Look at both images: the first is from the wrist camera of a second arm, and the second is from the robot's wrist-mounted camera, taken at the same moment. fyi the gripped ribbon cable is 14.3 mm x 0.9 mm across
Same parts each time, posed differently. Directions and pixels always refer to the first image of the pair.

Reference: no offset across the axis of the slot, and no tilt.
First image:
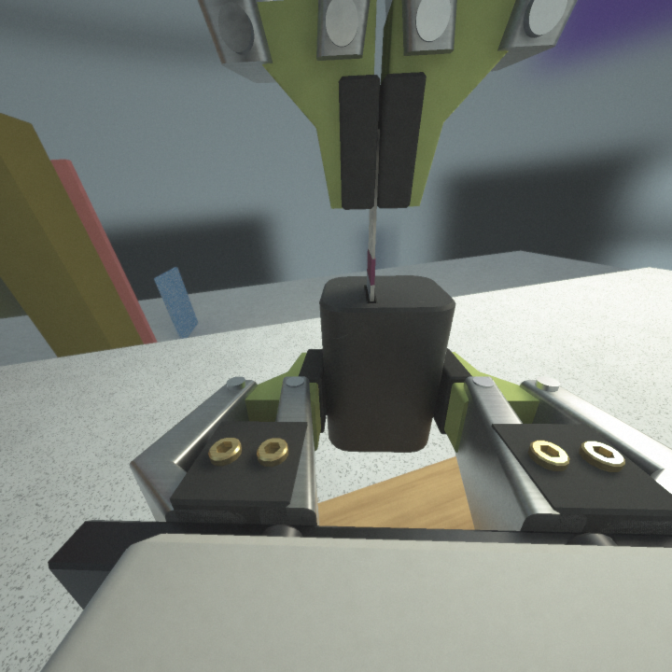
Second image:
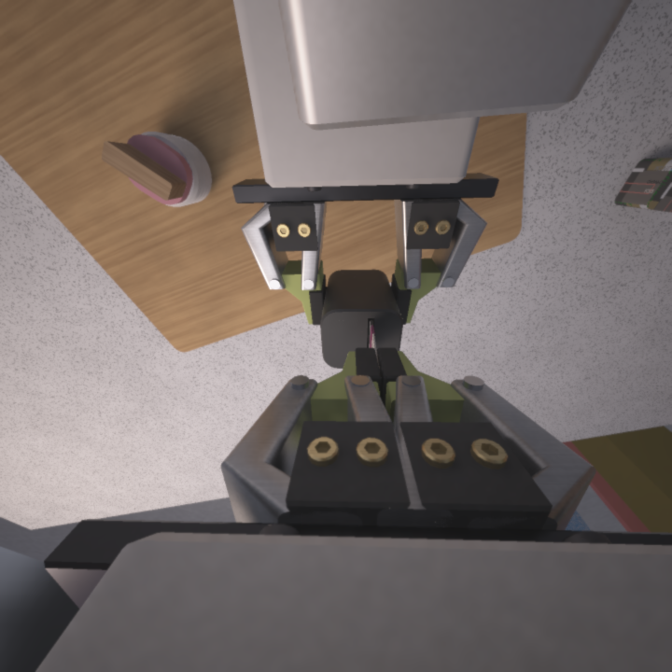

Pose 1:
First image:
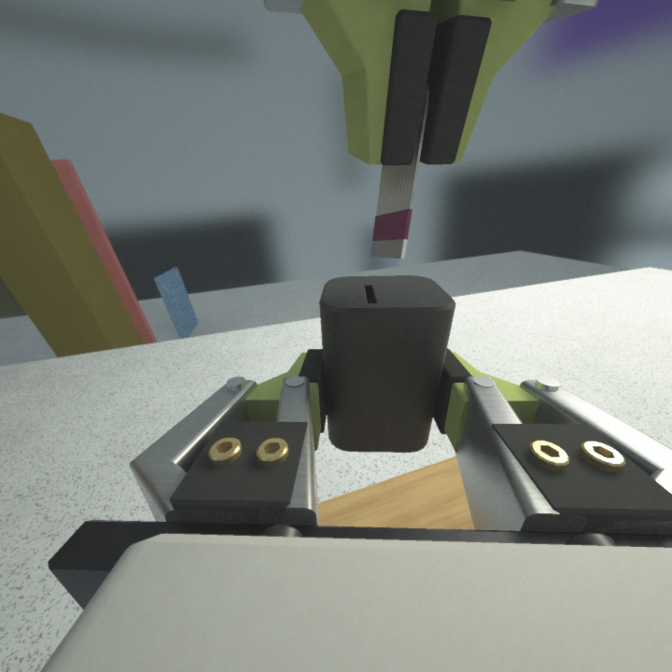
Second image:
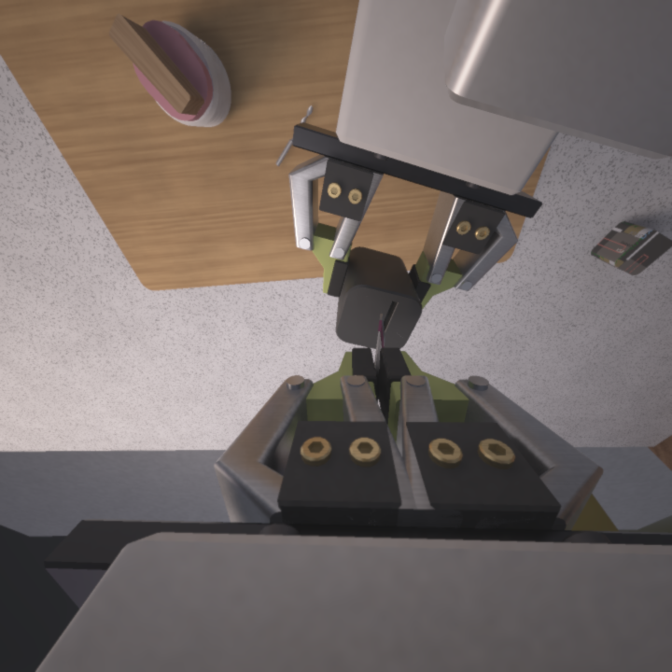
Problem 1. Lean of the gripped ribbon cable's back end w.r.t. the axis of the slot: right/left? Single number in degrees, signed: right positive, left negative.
5
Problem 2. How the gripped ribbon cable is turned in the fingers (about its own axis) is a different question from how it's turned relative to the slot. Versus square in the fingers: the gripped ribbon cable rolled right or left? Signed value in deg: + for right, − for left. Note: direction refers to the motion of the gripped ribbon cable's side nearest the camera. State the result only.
9
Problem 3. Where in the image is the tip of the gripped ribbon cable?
(385, 257)
